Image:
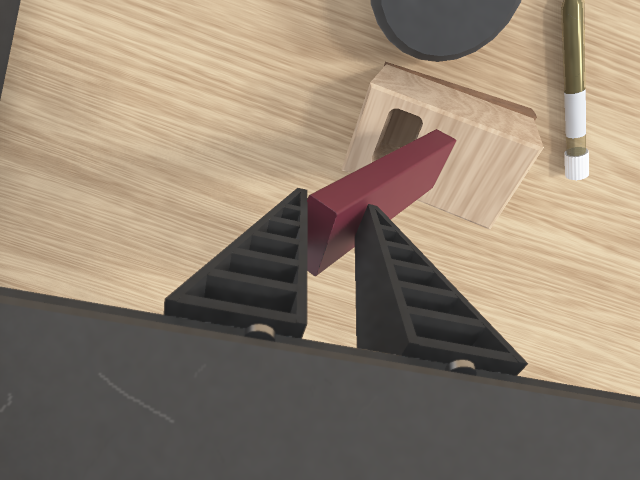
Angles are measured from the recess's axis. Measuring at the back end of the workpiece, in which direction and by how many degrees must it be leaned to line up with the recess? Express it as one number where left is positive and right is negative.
-20°
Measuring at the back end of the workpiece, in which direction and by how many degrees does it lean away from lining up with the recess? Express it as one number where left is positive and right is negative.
+20°
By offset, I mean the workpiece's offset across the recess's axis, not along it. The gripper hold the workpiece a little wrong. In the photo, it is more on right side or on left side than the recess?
Right side
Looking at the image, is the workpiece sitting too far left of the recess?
No
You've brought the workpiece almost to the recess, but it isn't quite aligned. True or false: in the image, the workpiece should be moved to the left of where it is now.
True
